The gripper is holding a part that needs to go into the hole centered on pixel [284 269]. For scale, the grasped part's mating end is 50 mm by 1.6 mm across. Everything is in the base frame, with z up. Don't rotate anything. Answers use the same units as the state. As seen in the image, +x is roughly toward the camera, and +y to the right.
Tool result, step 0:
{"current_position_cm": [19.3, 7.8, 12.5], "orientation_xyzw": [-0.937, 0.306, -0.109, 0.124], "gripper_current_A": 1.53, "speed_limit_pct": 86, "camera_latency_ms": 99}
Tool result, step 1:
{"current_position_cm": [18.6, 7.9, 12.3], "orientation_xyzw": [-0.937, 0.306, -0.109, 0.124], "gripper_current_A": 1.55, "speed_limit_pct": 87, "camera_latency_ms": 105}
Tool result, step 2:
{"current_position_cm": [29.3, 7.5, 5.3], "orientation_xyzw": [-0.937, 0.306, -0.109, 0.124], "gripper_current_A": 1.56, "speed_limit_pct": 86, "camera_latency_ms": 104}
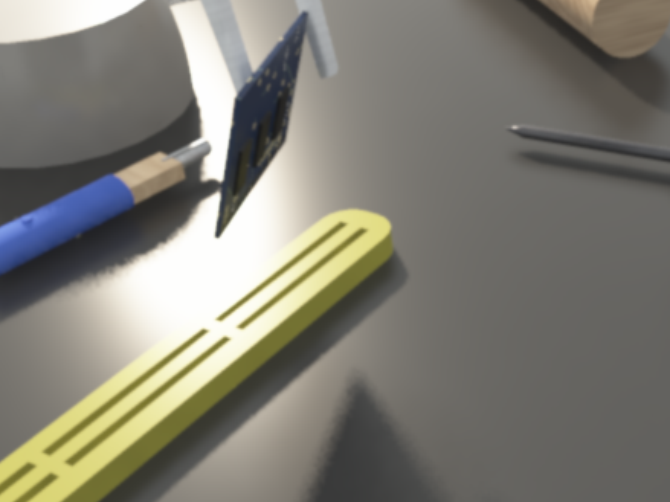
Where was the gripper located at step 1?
[18.6, 7.9, 12.3]
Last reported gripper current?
1.56 A
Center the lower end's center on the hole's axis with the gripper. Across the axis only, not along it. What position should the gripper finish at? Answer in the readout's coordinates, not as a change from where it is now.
[29.4, 7.9, 5.3]
